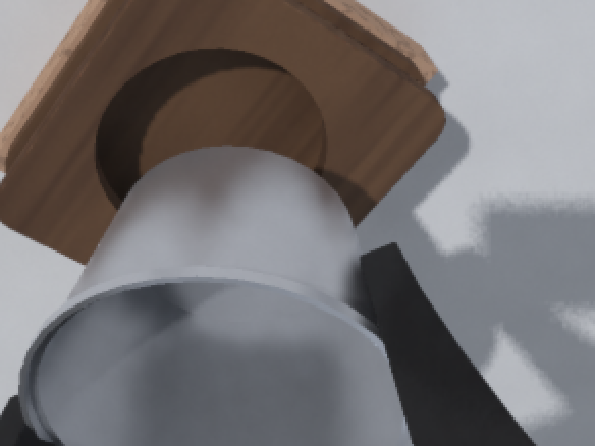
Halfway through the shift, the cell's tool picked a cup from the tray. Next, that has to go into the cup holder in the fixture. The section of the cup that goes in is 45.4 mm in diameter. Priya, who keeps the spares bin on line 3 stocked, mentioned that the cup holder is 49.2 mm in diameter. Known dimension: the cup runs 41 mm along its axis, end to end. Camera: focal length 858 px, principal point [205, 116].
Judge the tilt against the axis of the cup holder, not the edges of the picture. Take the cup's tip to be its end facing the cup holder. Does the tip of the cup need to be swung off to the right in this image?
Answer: No.

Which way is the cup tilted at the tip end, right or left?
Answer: Right

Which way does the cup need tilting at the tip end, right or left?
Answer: Left

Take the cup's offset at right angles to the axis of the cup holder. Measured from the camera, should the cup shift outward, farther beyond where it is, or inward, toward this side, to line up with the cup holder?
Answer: Inward

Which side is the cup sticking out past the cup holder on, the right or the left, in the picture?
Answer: right

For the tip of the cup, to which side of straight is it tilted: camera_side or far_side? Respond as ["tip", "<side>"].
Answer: ["tip", "camera_side"]

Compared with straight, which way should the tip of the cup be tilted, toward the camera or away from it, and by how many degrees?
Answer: Away from the camera, 5°
